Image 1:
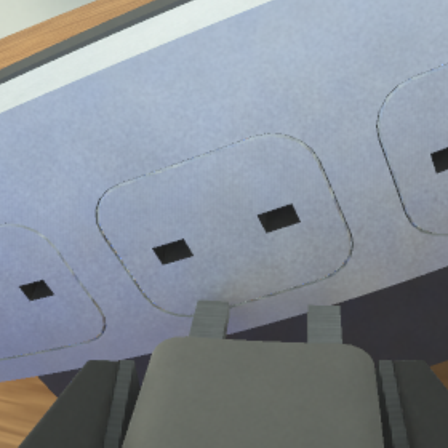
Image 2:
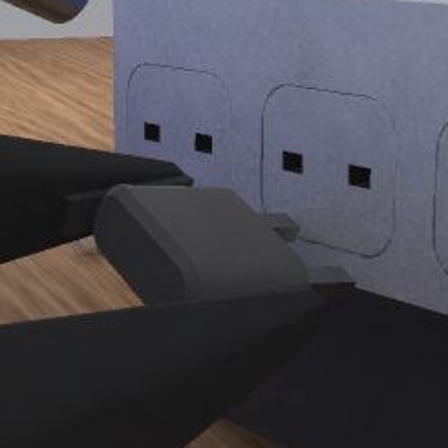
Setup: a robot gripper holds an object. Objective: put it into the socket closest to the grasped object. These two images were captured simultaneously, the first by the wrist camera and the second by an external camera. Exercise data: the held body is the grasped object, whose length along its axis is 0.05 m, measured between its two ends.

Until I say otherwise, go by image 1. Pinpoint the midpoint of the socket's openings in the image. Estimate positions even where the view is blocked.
(224, 236)
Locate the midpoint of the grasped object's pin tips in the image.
(268, 309)
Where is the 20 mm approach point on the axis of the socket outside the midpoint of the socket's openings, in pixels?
(218, 310)
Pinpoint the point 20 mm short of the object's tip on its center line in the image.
(261, 378)
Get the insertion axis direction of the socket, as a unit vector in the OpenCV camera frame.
[0.01, -0.39, 0.92]
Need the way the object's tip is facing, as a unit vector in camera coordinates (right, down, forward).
[0.07, -0.29, 0.96]
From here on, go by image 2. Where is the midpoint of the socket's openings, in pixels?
(325, 169)
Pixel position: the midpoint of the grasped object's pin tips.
(318, 253)
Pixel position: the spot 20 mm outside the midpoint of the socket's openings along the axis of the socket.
(257, 179)
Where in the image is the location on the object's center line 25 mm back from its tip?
(232, 255)
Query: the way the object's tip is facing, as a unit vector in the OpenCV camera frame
[0.79, -0.01, 0.61]
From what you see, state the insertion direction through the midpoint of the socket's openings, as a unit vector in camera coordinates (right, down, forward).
[0.79, -0.14, 0.60]
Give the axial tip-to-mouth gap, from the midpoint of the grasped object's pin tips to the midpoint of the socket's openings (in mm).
3
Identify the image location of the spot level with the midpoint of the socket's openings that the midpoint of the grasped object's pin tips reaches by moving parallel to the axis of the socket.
(326, 252)
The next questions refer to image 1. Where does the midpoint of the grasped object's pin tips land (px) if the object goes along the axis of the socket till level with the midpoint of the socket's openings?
(268, 301)
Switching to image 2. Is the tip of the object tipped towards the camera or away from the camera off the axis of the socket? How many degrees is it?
1° away
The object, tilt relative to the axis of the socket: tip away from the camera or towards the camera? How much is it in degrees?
1° away
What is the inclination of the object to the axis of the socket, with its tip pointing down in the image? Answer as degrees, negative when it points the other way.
7
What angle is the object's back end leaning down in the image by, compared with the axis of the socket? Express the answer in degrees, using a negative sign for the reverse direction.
-7
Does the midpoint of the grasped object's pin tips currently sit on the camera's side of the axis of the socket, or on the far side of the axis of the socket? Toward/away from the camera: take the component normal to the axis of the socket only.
far side
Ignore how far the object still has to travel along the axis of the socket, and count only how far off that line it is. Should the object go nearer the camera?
Yes
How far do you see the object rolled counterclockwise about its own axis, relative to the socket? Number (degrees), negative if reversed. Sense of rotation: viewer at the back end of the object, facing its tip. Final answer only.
-23
